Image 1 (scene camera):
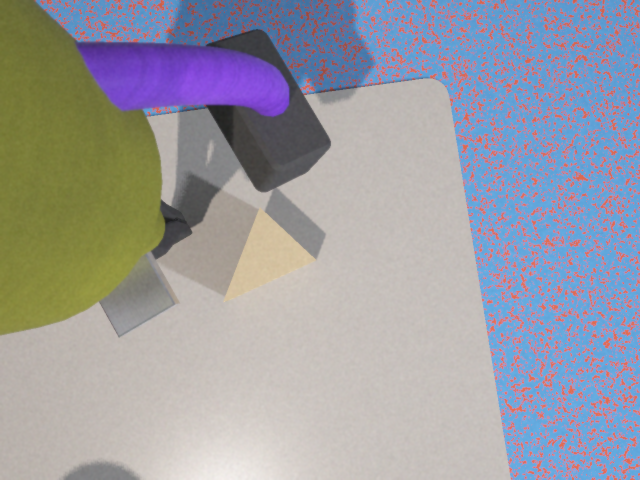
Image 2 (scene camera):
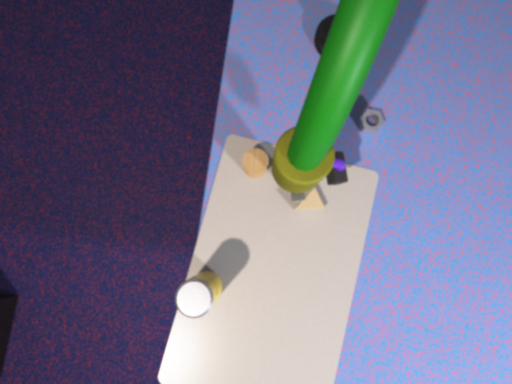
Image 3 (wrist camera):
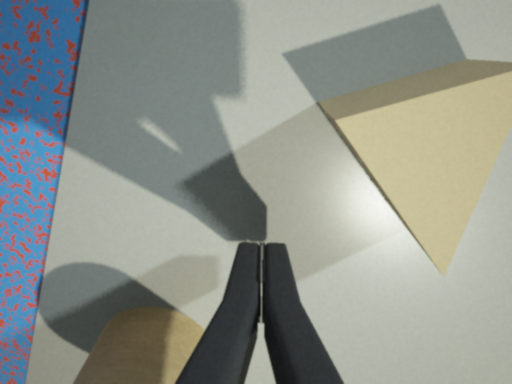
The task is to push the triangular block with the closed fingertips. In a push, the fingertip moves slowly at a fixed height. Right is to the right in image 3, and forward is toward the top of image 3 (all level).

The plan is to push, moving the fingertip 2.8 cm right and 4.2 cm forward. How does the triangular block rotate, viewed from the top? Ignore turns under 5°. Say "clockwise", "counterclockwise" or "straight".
clockwise
